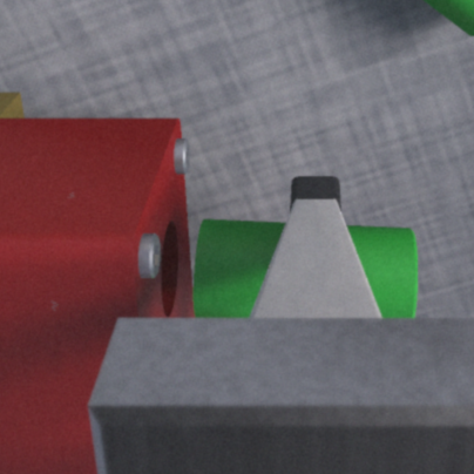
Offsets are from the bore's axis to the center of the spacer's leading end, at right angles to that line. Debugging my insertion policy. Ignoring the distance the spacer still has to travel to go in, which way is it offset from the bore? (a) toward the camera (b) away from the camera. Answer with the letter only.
a
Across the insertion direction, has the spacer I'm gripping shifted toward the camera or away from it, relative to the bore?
It has shifted toward the camera.
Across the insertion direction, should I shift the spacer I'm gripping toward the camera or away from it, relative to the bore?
I should shift it away from the camera.
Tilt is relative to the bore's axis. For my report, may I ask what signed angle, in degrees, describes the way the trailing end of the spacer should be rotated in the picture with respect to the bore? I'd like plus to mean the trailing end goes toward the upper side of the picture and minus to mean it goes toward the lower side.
+2°
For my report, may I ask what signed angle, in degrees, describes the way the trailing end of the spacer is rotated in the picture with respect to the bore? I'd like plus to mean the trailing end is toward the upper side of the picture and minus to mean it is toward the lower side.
-2°
